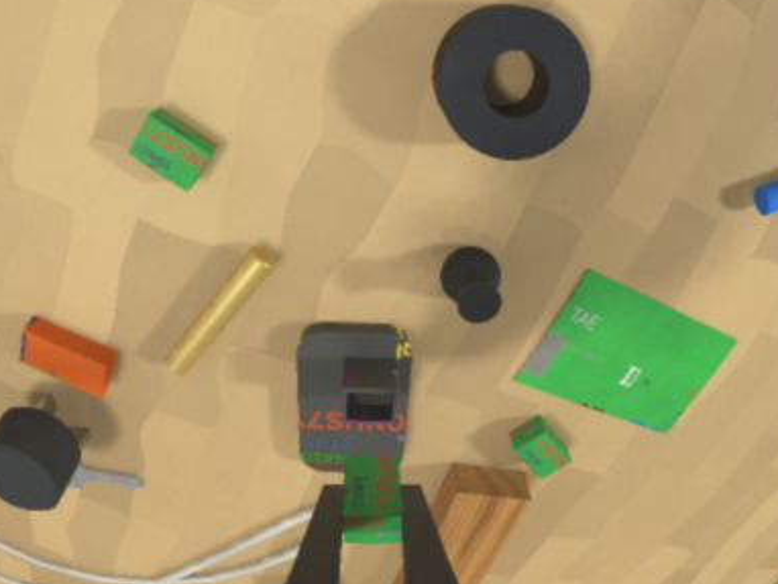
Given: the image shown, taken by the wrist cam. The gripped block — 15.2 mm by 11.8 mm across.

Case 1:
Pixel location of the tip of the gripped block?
[371, 468]
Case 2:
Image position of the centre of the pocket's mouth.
[369, 407]
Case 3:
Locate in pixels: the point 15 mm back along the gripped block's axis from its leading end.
[371, 506]
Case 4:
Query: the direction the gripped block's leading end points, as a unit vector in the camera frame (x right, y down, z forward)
[0.00, -0.34, 0.94]
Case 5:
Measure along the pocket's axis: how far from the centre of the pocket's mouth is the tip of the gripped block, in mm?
36.4 mm
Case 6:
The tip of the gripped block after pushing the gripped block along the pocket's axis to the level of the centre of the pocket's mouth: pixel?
[371, 393]
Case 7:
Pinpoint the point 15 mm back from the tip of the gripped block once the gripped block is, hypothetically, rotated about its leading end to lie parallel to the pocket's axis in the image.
[371, 506]
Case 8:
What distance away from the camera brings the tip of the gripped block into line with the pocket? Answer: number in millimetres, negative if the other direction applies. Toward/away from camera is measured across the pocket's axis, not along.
6.2
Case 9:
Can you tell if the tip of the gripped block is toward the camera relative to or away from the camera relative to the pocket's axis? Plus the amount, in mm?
6.2 mm toward
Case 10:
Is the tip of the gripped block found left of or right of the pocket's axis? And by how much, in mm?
0.8 mm right
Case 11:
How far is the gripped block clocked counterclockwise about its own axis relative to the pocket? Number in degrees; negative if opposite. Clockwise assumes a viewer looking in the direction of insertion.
2
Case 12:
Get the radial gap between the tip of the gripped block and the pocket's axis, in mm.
6.2
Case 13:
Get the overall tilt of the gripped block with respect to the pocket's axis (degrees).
0
